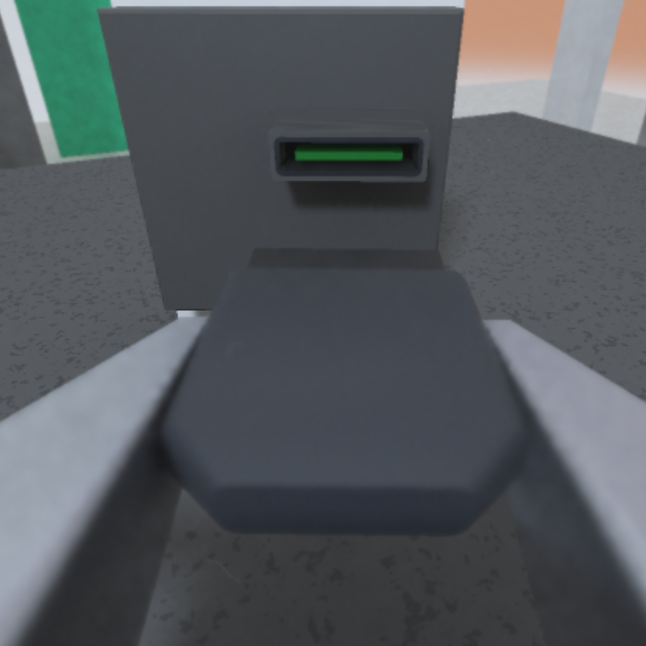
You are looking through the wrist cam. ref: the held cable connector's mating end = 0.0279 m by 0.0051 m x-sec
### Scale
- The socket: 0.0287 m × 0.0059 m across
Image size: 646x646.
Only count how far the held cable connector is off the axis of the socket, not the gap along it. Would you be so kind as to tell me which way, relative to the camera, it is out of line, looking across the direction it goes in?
Away from the camera
